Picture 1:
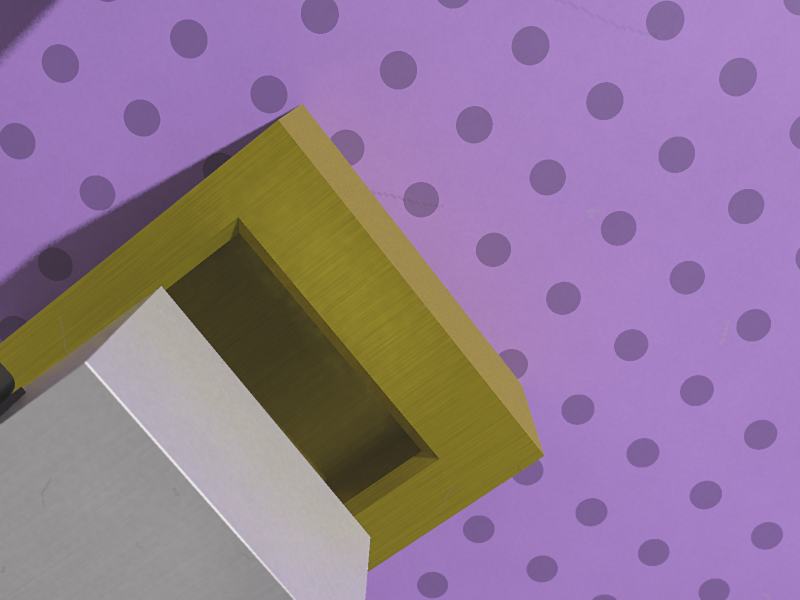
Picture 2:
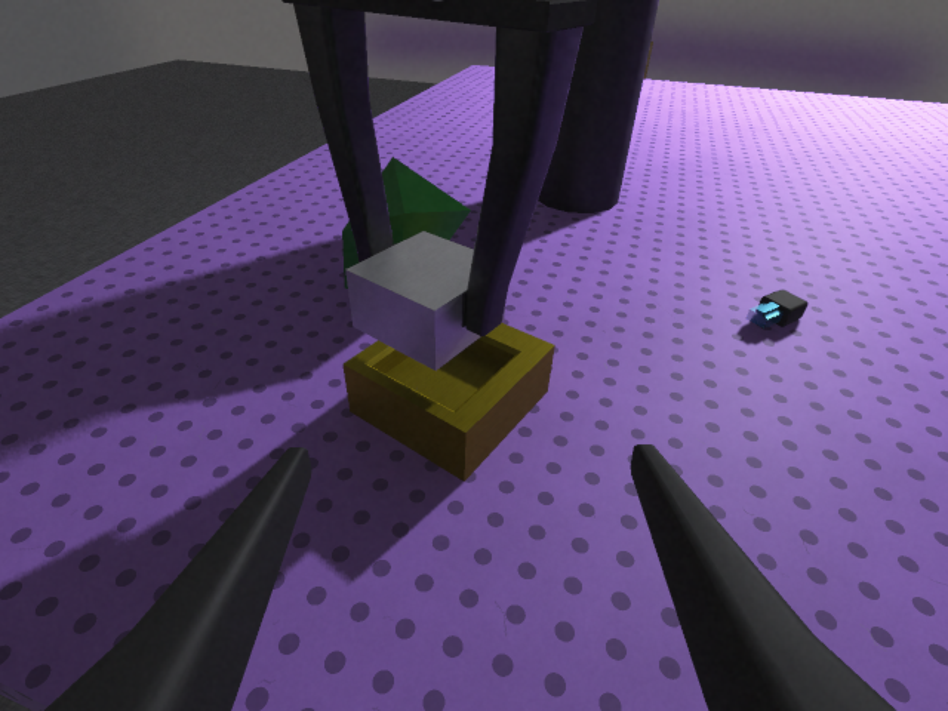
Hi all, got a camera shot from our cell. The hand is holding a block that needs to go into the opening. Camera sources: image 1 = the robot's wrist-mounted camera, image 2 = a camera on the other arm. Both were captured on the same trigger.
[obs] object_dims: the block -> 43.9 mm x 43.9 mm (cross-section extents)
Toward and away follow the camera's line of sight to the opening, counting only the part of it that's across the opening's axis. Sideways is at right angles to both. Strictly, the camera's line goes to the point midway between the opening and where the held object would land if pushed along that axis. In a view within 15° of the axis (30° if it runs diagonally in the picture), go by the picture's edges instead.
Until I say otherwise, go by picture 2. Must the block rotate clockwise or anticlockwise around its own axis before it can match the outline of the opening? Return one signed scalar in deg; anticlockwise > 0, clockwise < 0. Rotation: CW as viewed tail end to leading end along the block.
2
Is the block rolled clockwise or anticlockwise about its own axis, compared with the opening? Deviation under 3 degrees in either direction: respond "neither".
neither
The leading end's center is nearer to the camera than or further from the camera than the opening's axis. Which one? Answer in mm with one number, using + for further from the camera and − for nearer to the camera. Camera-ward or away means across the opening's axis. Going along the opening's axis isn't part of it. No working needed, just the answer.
-2
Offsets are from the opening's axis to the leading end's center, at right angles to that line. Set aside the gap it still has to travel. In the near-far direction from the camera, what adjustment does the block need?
Move it farther from the camera.
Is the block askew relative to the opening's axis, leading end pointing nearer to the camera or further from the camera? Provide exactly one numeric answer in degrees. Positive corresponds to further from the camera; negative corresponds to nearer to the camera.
0
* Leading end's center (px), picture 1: [143, 503]
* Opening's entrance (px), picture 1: [221, 431]
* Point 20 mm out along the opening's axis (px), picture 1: [190, 497]
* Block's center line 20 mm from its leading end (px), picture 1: [91, 595]
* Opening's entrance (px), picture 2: [444, 357]
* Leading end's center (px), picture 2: [429, 322]
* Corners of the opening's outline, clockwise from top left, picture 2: [370, 363], [436, 316], [515, 352], [454, 407]
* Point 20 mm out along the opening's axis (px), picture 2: [444, 319]
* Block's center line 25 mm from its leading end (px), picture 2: [428, 268]
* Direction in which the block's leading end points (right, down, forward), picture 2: [-0.02, 0.80, 0.61]
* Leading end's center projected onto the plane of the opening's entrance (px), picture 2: [430, 360]
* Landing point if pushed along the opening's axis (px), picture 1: [181, 436]
